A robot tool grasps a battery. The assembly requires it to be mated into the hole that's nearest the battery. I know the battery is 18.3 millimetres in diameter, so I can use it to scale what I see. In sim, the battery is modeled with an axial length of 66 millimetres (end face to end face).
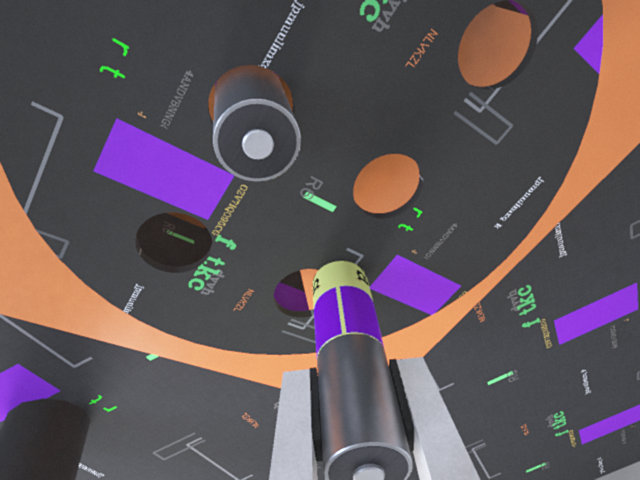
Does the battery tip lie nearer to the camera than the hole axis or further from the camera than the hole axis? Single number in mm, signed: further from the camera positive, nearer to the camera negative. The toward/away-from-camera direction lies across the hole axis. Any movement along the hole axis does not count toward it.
-2

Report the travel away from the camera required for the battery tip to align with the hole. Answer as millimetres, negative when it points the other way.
2

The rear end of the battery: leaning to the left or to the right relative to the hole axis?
left

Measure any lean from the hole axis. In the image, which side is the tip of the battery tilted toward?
Right

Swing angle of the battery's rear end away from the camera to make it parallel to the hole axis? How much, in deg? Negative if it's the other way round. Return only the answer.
6

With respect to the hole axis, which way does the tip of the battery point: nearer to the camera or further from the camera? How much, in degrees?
further, 6°
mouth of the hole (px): (305, 294)
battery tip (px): (339, 283)
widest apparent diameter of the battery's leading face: 55 px
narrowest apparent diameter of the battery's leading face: 45 px
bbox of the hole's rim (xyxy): [273, 269, 336, 317]
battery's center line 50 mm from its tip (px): (359, 410)
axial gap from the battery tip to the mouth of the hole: 1 mm
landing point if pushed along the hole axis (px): (339, 281)
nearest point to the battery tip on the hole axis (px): (305, 297)
